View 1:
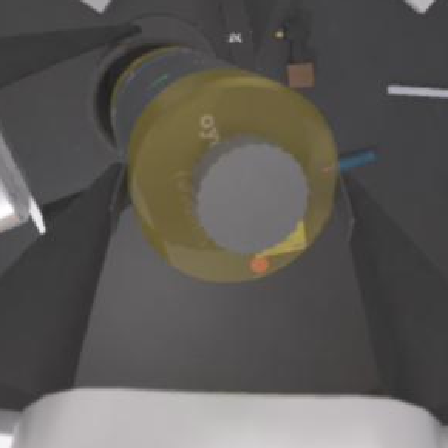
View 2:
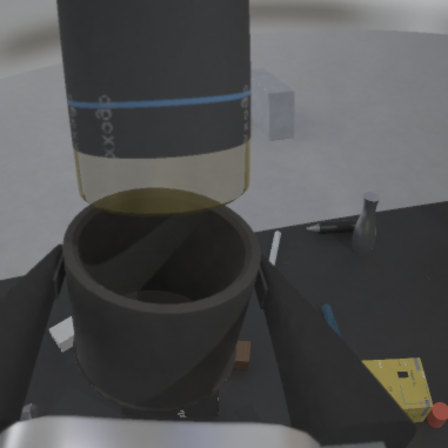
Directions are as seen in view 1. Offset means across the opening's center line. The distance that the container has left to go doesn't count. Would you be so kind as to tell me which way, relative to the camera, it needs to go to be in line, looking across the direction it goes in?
Away from the camera
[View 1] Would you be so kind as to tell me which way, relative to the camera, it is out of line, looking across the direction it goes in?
Toward the camera
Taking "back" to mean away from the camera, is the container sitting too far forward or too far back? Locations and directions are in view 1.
too far forward
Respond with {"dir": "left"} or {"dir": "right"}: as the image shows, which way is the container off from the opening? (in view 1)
{"dir": "right"}
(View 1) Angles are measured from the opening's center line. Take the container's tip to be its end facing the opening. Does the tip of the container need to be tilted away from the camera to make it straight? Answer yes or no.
no
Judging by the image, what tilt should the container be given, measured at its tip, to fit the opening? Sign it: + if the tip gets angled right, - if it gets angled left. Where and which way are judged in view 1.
9°
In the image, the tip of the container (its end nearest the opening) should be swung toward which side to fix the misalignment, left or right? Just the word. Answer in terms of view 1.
right
